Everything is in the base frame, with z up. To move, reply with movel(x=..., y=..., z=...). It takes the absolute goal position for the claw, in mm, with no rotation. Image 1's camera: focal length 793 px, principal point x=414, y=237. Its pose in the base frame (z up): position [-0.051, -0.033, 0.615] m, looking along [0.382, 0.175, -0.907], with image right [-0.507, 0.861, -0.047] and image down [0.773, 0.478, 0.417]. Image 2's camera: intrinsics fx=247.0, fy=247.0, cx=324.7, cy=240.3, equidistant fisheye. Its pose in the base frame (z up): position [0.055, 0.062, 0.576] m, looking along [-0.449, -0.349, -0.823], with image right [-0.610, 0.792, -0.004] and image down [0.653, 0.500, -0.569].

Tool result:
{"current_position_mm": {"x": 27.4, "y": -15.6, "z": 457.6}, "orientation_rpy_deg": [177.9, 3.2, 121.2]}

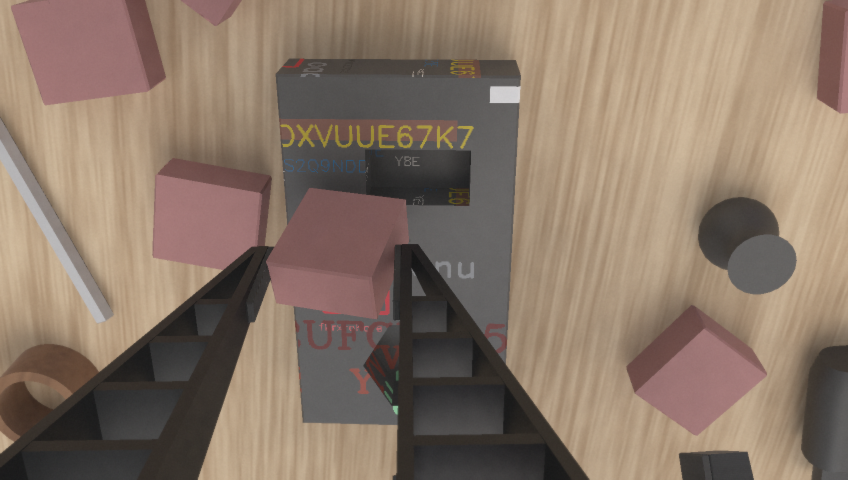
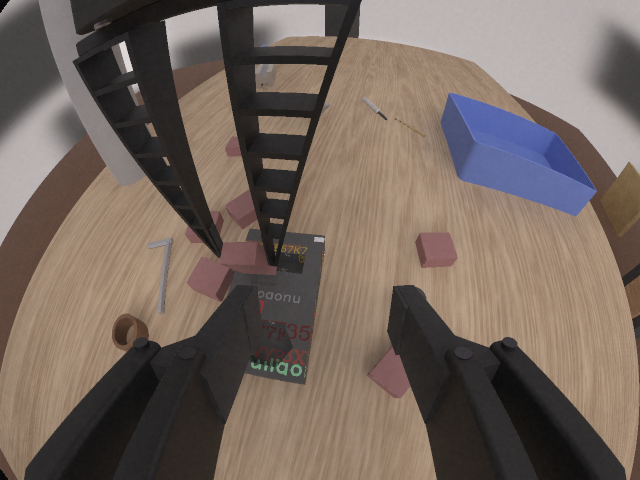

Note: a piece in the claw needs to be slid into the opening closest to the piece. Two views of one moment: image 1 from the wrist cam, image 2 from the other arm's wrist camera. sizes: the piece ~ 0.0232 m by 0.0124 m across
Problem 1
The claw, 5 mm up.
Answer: movel(x=27.4, y=-15.6, z=462.6)
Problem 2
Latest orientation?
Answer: [177.9, 3.2, 121.2]
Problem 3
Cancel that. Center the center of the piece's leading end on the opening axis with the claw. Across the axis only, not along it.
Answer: movel(x=14.7, y=-7.7, z=457.6)
